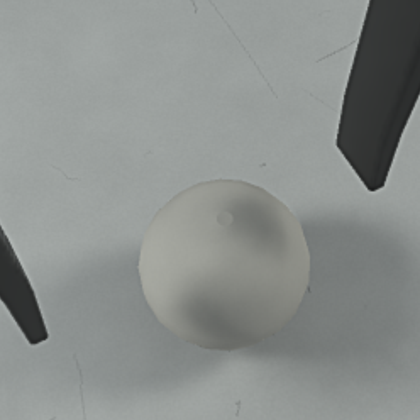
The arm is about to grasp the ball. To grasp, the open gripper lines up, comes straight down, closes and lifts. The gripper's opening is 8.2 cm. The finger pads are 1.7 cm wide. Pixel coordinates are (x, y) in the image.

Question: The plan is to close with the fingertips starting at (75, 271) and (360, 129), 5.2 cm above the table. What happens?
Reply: The fingers miss it, and close on air.
